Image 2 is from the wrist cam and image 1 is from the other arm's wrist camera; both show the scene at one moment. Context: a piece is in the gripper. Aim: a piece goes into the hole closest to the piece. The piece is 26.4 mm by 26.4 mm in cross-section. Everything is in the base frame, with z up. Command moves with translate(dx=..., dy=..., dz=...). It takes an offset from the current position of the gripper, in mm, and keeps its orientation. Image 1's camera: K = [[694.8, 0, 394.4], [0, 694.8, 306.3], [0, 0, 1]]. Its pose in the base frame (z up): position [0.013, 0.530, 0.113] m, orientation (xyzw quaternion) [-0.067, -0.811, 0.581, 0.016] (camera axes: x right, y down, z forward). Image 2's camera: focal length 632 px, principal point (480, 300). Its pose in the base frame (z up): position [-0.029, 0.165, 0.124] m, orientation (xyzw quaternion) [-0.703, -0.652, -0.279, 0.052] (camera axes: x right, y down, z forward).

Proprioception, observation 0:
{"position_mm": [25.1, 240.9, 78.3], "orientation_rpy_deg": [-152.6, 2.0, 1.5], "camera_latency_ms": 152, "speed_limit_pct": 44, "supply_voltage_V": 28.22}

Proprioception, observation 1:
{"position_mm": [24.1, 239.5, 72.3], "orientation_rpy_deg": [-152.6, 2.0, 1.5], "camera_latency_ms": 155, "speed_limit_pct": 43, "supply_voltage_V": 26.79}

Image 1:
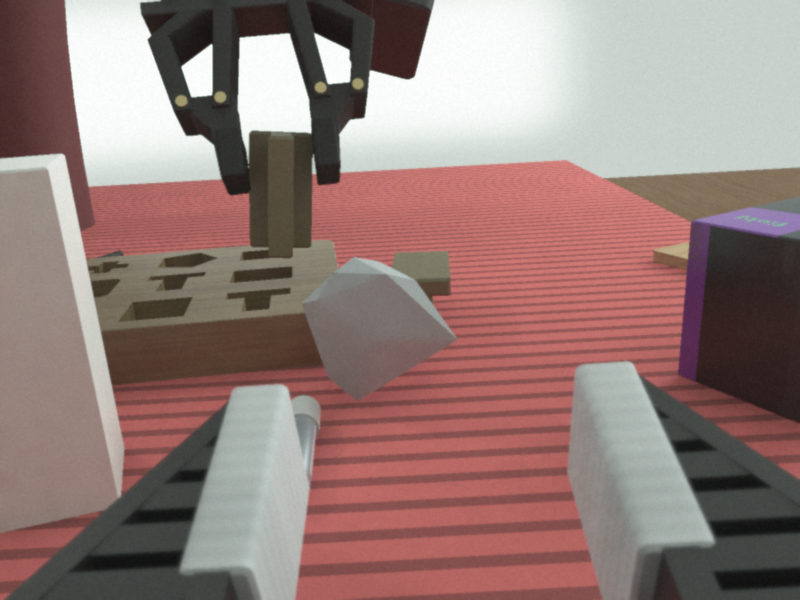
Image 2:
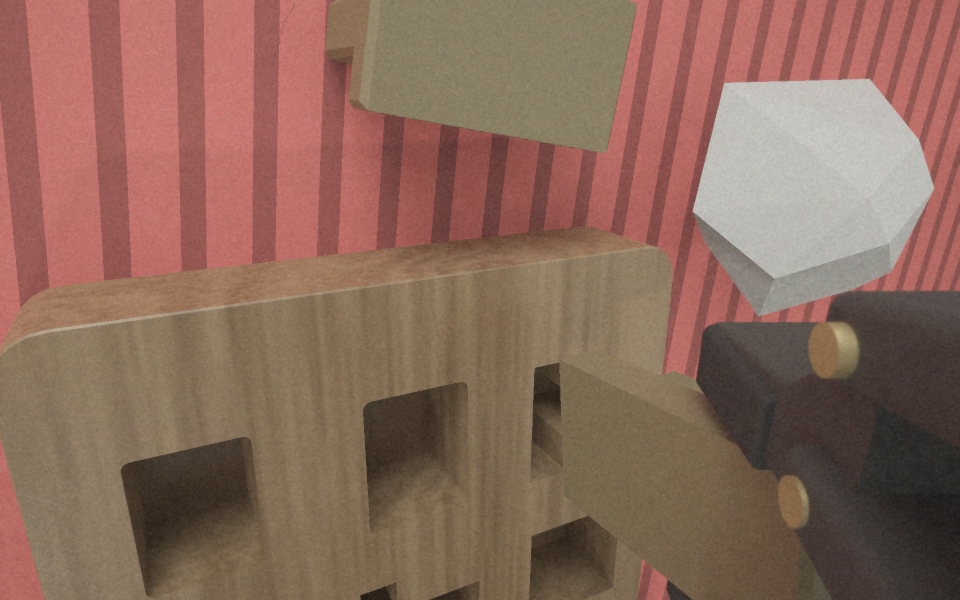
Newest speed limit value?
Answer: 43%
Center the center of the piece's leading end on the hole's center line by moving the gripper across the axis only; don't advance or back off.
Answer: translate(dx=11.7, dy=7.3, dz=0.0)
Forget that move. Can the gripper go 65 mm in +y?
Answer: translate(dx=0.0, dy=65.0, dz=0.0)
